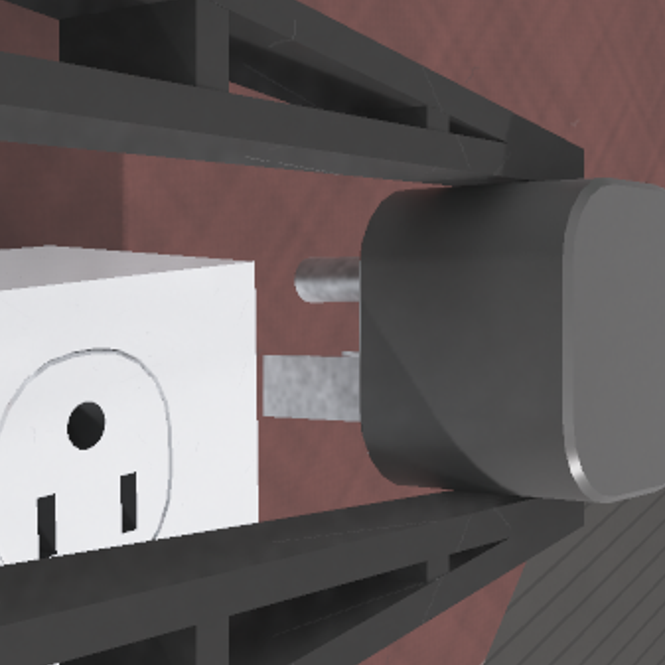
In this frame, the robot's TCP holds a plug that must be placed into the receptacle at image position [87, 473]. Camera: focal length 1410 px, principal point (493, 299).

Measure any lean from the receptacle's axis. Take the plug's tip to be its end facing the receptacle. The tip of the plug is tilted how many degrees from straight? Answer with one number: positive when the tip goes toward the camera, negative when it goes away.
-2°
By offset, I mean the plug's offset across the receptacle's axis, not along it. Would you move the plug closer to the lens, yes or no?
No
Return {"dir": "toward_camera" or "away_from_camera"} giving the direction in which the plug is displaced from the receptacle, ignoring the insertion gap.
{"dir": "toward_camera"}
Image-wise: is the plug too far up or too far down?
Too far up
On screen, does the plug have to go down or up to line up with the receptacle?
Down
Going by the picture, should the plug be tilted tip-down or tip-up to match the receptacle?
tip-up
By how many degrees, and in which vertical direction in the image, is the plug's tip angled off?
4° down
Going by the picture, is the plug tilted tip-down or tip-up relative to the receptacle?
tip-down
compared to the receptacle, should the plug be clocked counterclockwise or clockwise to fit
counterclockwise
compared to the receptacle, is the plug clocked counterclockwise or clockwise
clockwise
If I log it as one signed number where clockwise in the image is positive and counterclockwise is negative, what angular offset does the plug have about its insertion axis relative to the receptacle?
6°
